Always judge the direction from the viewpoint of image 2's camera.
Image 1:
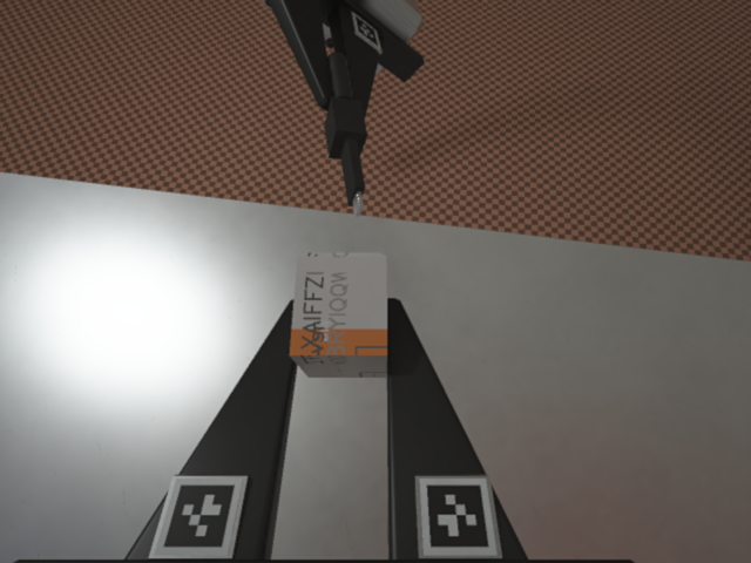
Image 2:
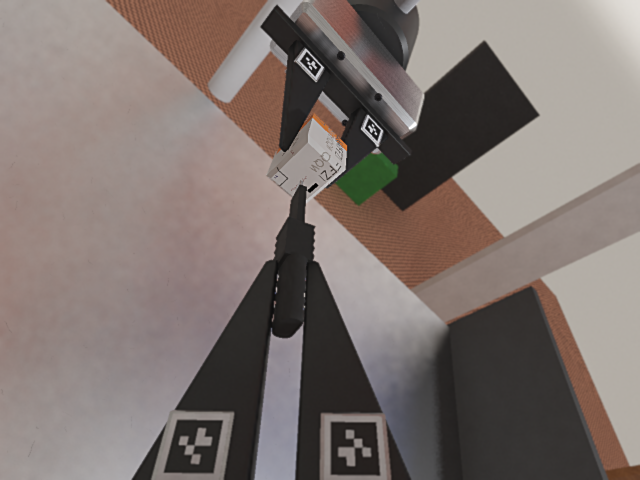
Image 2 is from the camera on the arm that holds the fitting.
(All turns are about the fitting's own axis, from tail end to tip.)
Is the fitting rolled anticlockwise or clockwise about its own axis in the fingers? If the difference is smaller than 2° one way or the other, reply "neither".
clockwise
